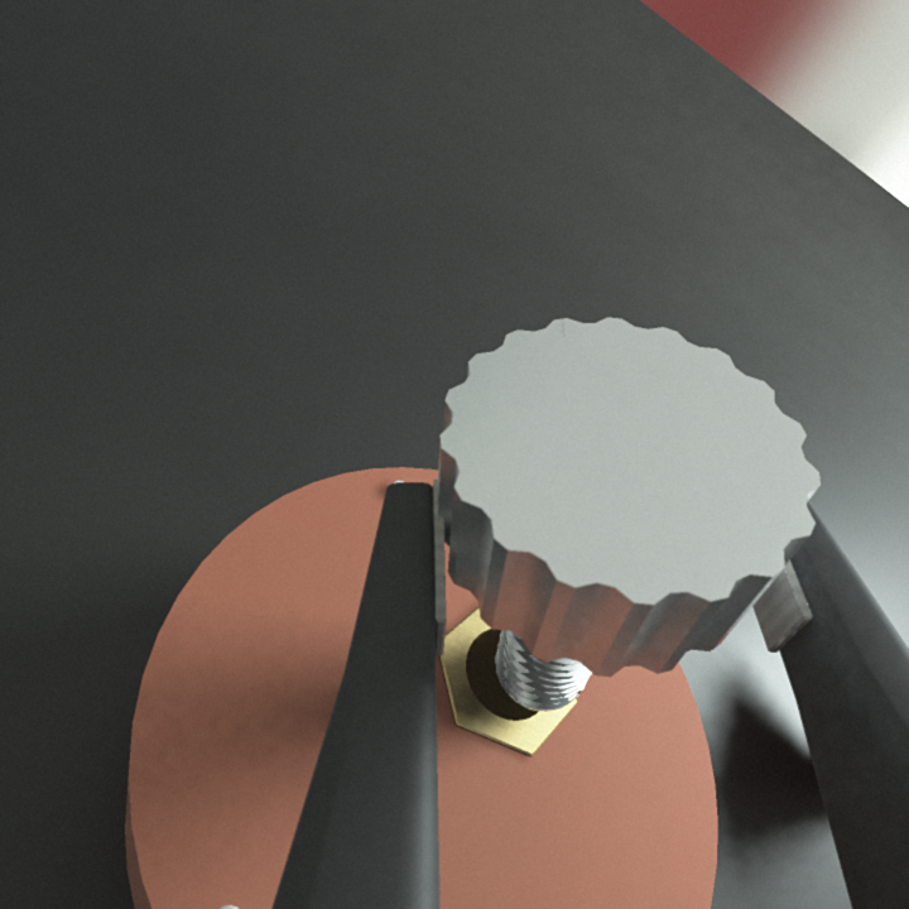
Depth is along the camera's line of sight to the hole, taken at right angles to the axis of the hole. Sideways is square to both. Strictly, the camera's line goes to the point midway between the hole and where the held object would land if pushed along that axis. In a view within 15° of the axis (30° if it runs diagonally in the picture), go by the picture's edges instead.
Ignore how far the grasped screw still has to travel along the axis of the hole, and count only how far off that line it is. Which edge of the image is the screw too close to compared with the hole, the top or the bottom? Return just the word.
bottom

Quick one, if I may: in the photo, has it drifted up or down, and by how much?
Down, 3 mm

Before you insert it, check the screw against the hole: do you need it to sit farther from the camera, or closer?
Closer

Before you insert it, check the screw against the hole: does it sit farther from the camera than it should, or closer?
Farther

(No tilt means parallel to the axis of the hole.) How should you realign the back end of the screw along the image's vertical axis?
Tilt it down

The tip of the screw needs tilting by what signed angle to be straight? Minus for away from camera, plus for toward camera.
+14°

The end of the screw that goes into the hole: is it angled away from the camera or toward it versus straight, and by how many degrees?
Away from the camera, 14°

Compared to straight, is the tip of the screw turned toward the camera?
No
